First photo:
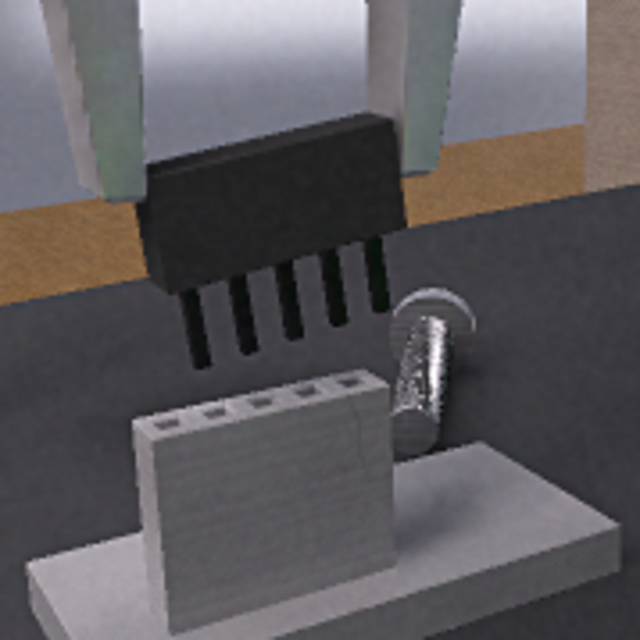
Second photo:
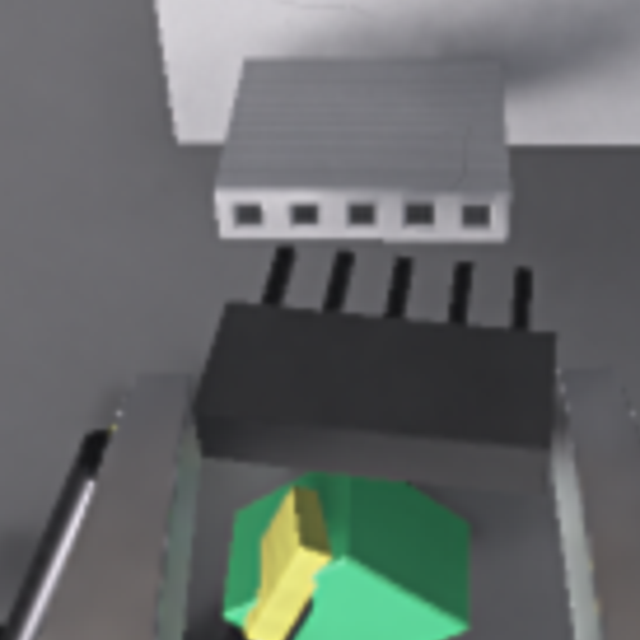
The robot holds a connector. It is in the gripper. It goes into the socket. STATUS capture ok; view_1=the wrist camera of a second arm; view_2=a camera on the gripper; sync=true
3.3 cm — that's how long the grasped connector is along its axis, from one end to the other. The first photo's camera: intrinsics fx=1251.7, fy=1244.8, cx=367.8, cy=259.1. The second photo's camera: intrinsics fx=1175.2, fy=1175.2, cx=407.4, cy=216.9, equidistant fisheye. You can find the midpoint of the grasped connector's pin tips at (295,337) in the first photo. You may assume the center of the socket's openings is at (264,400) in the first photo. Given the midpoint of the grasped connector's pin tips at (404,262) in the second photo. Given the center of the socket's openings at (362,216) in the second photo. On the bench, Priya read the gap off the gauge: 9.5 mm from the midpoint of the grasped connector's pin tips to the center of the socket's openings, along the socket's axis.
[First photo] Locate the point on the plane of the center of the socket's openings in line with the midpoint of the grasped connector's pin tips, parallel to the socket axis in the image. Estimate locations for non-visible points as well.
(298,392)

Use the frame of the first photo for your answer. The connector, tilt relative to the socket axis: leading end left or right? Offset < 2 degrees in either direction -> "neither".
right

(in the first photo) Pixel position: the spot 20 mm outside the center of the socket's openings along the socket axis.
(256,281)

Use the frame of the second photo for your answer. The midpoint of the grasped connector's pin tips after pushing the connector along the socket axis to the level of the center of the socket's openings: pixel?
(405,216)

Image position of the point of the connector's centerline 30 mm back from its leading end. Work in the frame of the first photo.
(266,158)

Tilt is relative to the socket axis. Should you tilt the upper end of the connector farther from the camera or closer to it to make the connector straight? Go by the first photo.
farther

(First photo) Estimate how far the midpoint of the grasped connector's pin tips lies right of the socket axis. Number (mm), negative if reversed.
5.5

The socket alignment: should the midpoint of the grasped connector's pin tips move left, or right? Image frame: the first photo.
left

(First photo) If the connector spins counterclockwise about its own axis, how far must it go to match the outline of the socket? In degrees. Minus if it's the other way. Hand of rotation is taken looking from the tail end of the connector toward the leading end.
1

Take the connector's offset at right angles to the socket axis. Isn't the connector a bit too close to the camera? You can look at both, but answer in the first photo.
No

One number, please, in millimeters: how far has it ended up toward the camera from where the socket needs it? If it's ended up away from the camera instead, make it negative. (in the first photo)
-2.5 mm

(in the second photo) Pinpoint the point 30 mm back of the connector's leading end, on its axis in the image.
(371,438)
